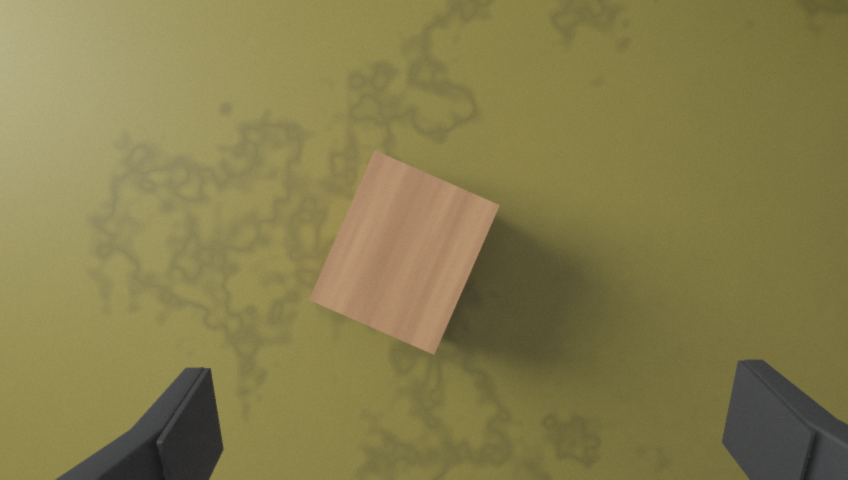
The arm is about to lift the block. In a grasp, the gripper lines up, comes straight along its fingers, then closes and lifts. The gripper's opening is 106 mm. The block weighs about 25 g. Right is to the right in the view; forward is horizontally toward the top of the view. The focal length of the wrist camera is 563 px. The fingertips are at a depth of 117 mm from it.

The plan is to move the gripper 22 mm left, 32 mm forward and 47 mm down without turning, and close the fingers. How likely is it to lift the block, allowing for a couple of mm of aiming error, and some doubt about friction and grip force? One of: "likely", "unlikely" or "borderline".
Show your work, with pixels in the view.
Open fingertips: [202, 253] and [565, 248]
Their height above the table: 13 mm
Way in: clear.
The fingers overlap it by 18 mm from their tips.
Width at the pads: 46 mm
Once gripped, the pads press on it head-on.
Weight: about 25 g
Center of mass: [405, 251]
The pads can hold that.
Answer: likely

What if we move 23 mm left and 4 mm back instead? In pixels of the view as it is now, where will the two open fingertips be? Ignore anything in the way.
[106, 431] and [619, 424]
